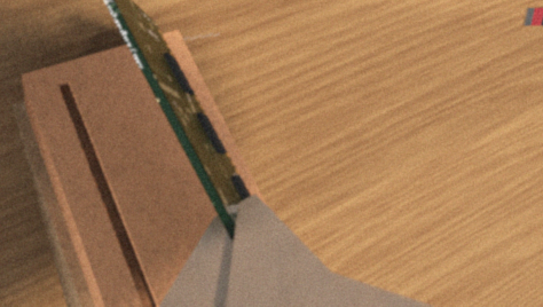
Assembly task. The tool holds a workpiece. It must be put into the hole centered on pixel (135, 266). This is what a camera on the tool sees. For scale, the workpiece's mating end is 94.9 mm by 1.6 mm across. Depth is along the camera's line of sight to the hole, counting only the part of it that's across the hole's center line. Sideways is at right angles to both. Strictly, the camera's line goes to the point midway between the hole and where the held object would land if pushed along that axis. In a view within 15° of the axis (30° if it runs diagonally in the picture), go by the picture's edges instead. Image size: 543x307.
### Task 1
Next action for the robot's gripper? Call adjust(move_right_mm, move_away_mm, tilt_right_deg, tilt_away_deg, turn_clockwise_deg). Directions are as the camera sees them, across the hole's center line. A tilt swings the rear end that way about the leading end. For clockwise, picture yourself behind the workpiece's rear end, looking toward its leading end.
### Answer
adjust(-17.8, -18.5, 8, 28, 4)
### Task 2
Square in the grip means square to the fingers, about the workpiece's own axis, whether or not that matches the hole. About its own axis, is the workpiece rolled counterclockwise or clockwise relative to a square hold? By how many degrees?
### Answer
counterclockwise, 1°
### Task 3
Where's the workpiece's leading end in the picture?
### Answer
(254, 208)
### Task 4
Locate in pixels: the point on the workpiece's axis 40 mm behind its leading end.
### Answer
(226, 217)
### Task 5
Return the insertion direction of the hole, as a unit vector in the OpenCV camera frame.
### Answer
[-0.20, 0.56, 0.80]
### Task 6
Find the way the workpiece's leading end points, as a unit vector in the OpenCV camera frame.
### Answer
[0.13, 0.23, 0.97]
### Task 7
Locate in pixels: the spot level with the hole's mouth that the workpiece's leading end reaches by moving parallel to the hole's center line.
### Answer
(242, 227)
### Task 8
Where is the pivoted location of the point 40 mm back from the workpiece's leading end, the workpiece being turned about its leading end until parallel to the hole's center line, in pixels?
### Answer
(307, 125)
